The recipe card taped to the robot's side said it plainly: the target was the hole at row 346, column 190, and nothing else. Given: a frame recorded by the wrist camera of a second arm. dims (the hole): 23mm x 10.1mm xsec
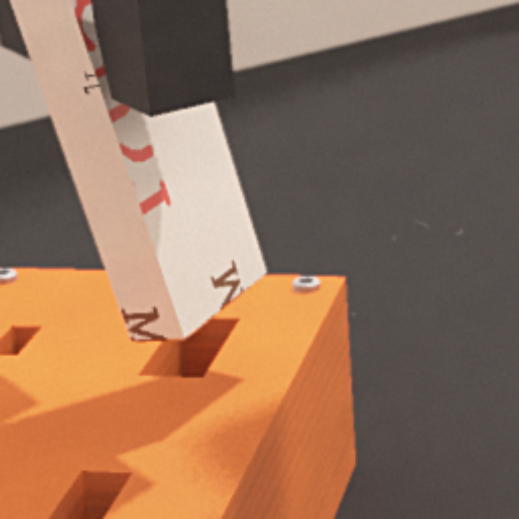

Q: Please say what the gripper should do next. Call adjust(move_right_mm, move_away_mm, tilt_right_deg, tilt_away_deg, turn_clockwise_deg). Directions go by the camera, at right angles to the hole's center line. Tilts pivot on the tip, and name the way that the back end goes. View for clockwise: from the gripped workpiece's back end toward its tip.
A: adjust(-2.1, 15.8, 12, -4, -18)
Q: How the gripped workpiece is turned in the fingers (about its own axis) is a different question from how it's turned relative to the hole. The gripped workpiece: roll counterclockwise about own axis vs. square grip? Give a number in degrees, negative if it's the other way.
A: +27.6
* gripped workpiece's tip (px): (201, 309)
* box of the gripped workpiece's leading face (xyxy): [137, 277, 262, 342]
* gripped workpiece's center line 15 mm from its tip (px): (168, 210)
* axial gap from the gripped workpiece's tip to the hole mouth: 12 mm
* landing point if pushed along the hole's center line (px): (209, 386)
